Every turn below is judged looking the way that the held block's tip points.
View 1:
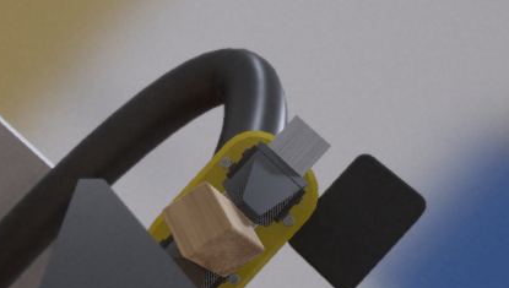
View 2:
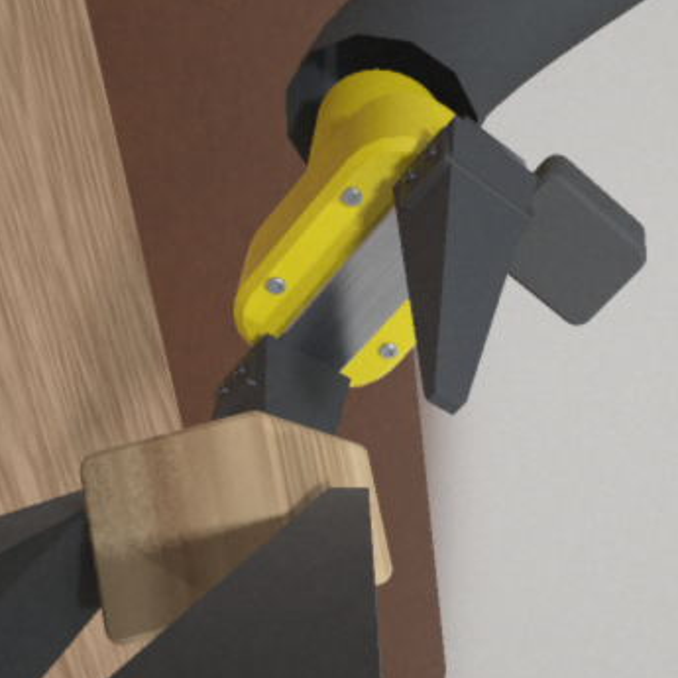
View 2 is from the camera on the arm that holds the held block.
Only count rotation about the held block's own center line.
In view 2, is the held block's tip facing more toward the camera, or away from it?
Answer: Away

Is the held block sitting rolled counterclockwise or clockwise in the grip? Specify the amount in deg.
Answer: Counterclockwise, 15°
